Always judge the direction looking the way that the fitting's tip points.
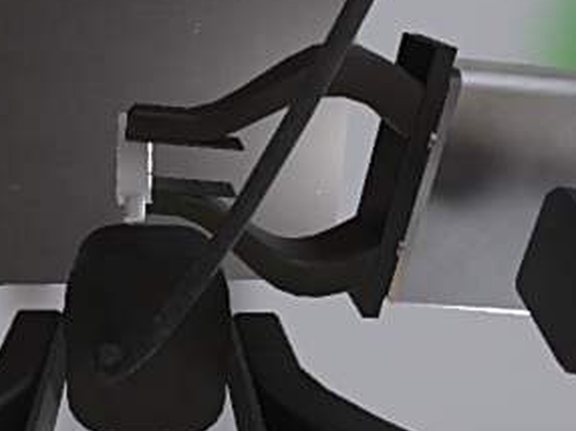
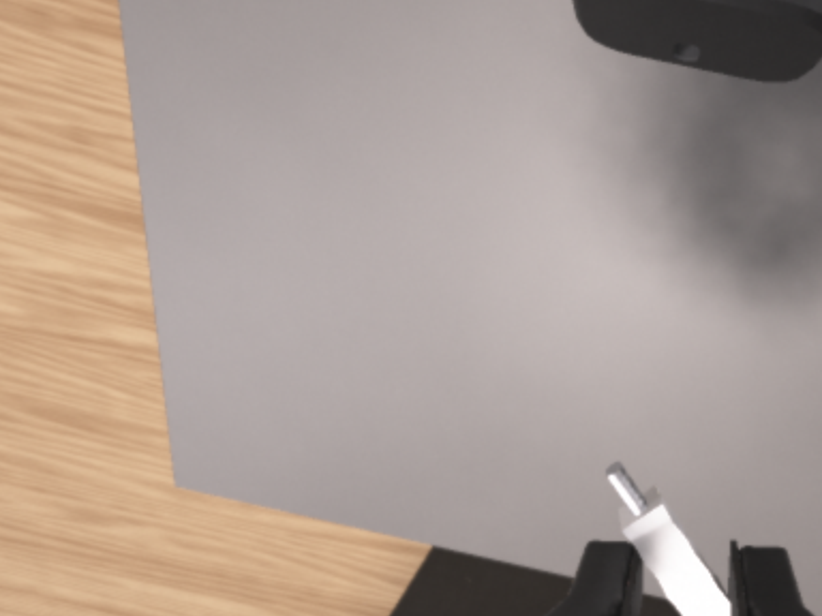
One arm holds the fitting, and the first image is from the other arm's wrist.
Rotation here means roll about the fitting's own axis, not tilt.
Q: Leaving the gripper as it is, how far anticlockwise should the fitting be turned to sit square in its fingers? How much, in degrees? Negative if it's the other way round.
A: 11.0
